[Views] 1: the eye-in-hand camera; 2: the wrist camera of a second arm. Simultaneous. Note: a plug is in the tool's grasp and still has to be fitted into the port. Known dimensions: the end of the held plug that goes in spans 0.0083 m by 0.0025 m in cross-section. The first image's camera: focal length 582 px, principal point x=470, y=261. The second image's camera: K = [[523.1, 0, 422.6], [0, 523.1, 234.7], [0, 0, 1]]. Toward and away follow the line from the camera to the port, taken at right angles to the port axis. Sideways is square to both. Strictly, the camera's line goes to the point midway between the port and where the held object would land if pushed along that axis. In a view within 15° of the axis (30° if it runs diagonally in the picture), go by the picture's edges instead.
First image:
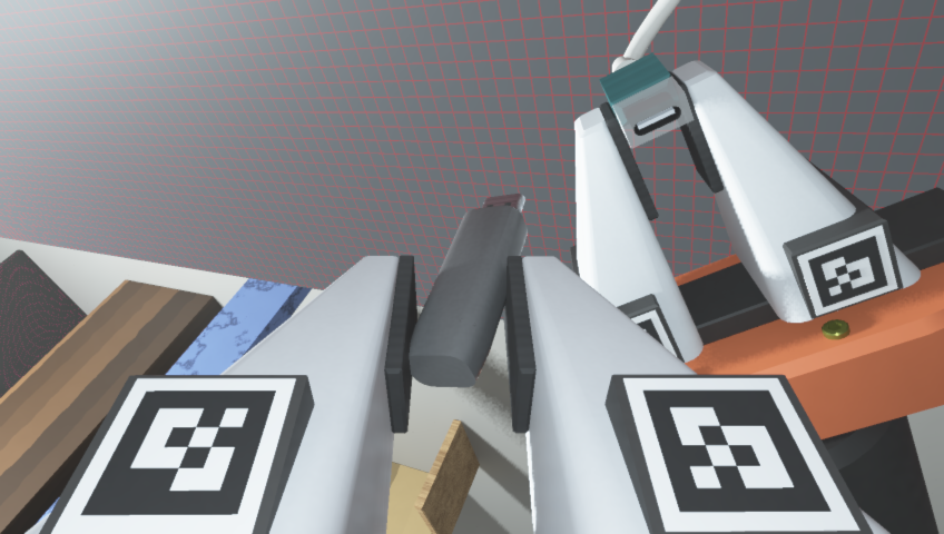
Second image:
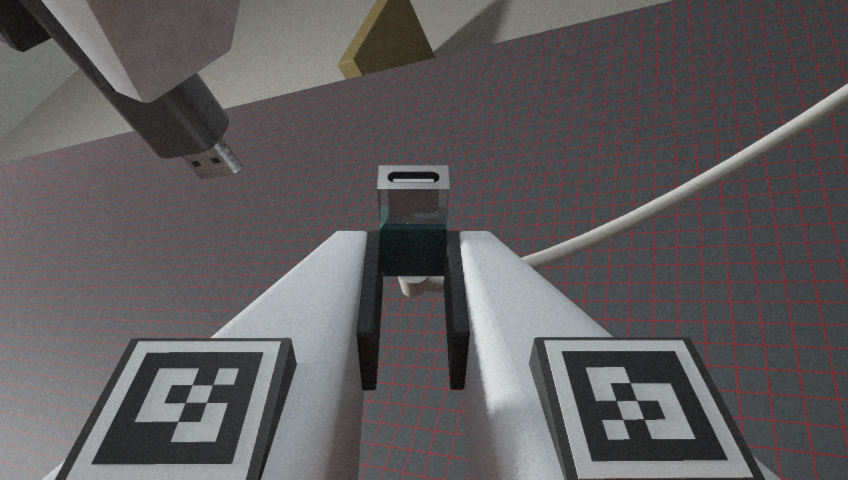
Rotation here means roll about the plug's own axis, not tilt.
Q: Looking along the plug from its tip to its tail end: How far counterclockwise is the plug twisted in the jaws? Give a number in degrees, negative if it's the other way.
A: -23
